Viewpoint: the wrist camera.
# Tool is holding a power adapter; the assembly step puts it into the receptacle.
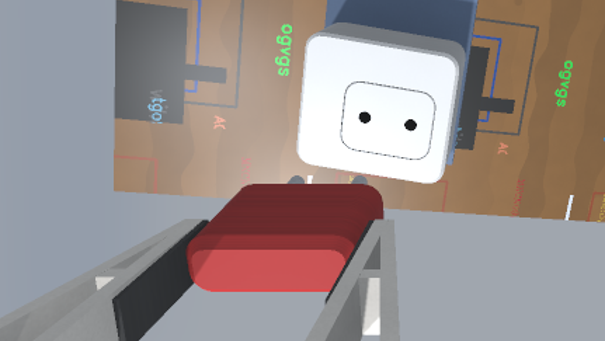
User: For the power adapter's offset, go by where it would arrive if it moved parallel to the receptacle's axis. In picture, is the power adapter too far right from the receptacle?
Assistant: No

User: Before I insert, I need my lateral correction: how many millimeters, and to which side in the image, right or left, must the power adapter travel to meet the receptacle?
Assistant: 3 mm, right

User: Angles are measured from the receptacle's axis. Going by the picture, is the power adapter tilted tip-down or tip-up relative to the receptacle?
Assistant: tip-up

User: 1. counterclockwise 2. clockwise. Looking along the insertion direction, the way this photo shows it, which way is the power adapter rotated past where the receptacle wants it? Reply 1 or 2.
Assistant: 1

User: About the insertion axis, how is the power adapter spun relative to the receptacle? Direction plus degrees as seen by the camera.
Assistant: CCW 10°

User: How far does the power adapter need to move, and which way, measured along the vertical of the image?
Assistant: 3 mm toward the bottom

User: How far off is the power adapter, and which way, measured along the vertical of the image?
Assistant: 3 mm toward the top

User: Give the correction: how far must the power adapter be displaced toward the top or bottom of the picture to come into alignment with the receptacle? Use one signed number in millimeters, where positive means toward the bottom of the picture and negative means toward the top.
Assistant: +3 mm
